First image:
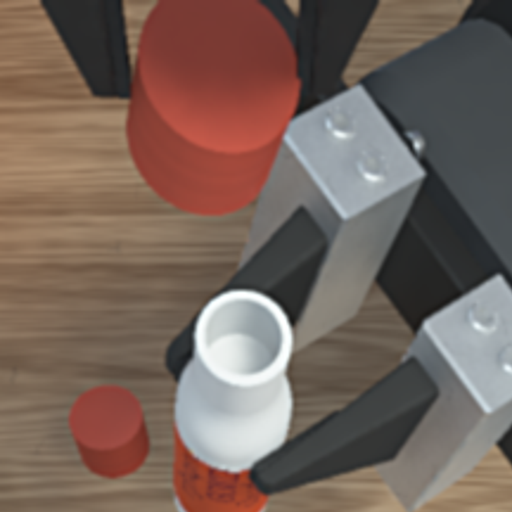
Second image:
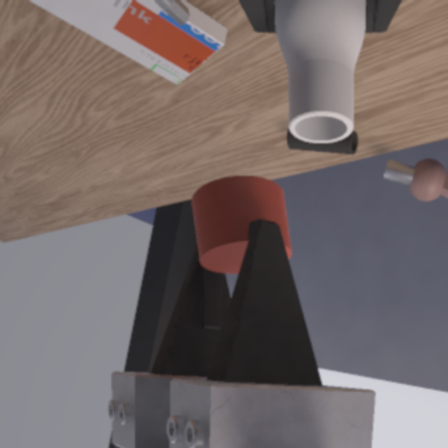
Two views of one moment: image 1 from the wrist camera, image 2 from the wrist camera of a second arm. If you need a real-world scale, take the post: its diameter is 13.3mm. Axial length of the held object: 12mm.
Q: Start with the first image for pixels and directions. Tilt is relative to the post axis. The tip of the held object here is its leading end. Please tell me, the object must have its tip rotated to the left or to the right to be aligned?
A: To the right.

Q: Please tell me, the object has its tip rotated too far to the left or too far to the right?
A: Too far to the left.

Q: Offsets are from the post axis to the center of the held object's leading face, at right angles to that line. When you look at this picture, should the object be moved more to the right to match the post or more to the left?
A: right

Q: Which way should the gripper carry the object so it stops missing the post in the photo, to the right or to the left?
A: It should carry it to the right.

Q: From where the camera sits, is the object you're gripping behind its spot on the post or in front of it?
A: Behind

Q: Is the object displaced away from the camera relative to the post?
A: Yes

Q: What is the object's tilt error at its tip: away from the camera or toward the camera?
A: The tip is off by 2° away from the camera.

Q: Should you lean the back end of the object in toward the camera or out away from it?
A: away

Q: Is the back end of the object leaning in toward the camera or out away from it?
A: toward
